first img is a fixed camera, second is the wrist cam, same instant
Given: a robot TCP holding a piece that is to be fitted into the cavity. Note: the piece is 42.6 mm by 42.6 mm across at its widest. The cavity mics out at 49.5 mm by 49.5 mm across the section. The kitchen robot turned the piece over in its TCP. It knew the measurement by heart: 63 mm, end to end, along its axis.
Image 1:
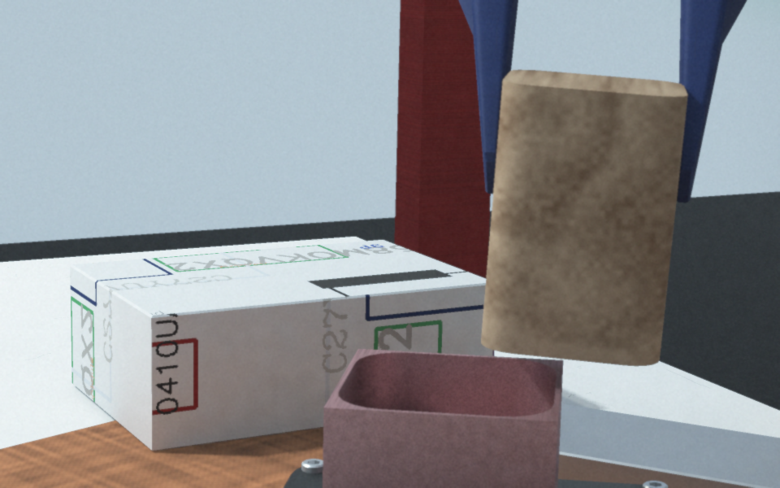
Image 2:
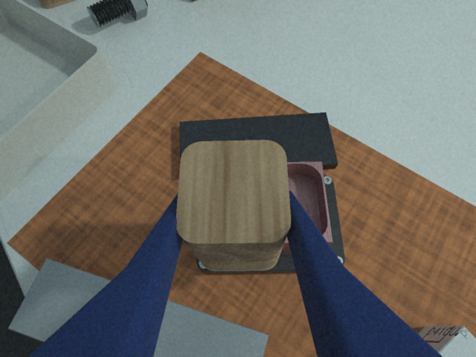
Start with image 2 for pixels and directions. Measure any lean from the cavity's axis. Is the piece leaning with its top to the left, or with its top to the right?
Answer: Top to the left

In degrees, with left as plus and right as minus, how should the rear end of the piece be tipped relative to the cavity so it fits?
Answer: -3°

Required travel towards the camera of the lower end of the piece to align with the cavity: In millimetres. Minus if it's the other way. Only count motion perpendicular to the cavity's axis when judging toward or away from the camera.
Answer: -27.7

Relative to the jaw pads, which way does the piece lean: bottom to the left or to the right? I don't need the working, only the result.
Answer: right

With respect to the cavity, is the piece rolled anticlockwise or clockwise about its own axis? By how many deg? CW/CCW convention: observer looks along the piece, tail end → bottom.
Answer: clockwise, 1°

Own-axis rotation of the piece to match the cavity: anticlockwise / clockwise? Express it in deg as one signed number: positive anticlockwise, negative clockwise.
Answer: 1

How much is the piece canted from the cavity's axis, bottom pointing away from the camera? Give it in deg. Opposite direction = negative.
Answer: 1
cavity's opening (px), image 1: (450,382)
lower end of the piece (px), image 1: (571,337)
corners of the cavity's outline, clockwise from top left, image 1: (362,350), (558,361), (552,419), (330,406)
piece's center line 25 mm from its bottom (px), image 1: (580,238)
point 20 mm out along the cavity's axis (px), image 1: (453,300)
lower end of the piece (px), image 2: (239,231)
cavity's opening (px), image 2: (284,200)
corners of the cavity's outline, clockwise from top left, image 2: (242,164), (320,163), (330,239), (244,241)
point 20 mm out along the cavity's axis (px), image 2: (289,187)
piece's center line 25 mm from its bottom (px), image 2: (237,218)
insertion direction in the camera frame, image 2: [-0.01, 0.41, 0.91]
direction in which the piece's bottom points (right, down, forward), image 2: [0.03, 0.40, 0.91]
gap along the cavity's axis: 7.1 mm
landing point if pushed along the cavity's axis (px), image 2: (239,235)
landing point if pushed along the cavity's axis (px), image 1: (570,365)
